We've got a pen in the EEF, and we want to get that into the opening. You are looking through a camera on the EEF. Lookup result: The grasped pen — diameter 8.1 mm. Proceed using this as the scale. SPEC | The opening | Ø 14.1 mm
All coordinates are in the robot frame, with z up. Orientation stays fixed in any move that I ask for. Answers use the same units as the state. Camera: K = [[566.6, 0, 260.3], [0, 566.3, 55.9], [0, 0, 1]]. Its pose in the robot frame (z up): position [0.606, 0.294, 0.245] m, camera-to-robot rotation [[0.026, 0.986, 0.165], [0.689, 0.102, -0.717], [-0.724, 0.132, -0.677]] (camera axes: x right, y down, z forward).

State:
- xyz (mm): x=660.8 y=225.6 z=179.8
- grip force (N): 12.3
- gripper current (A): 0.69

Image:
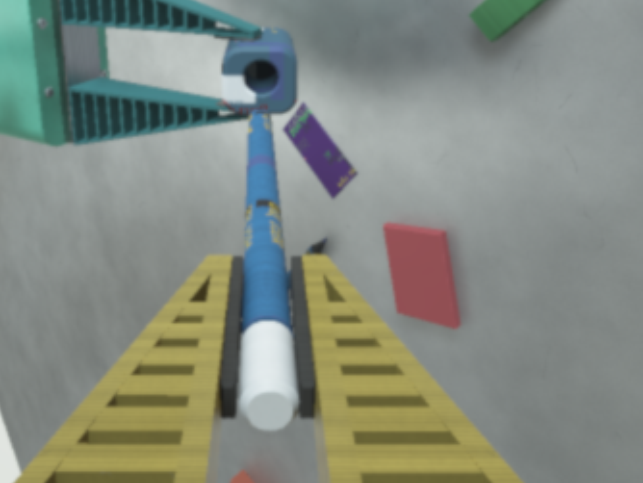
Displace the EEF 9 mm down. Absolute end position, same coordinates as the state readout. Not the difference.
x=660.8 y=225.6 z=170.8
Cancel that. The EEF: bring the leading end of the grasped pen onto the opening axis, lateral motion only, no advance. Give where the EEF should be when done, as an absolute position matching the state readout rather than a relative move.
x=654.5 y=226.3 z=179.7
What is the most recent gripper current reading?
0.69 A
